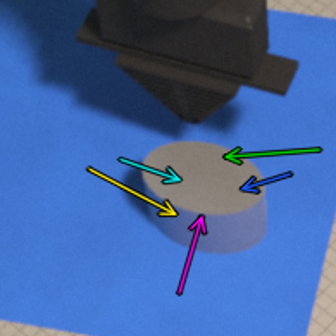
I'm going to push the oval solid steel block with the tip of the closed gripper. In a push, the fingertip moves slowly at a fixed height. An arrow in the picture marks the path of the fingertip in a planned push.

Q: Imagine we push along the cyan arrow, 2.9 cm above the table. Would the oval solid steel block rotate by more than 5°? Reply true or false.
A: false
